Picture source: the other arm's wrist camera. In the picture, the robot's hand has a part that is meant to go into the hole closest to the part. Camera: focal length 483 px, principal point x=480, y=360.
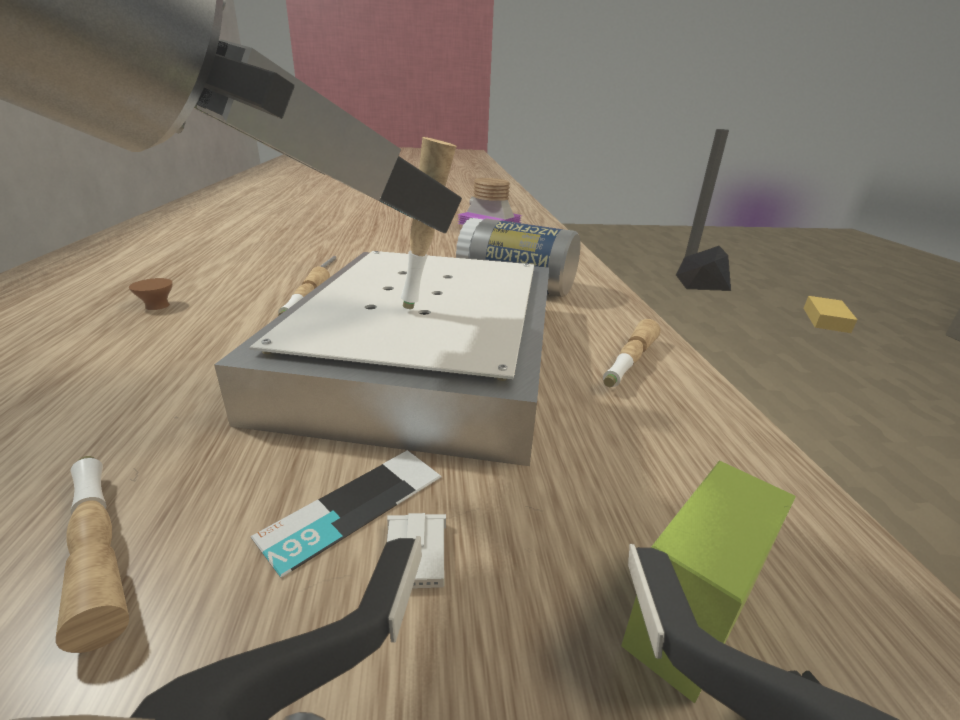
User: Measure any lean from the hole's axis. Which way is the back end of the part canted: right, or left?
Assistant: It's canted right.
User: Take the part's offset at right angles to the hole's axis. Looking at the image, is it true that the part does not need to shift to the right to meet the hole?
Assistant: No
